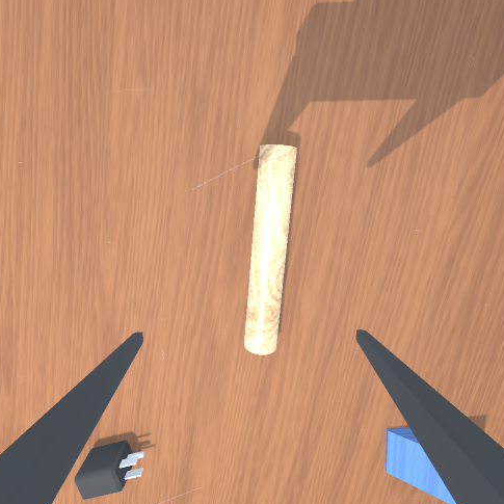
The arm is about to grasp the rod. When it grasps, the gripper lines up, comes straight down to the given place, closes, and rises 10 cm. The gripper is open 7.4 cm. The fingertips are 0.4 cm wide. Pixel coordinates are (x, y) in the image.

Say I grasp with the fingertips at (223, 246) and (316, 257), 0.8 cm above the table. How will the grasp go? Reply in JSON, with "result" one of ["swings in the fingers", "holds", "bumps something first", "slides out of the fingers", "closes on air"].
{"result": "holds"}
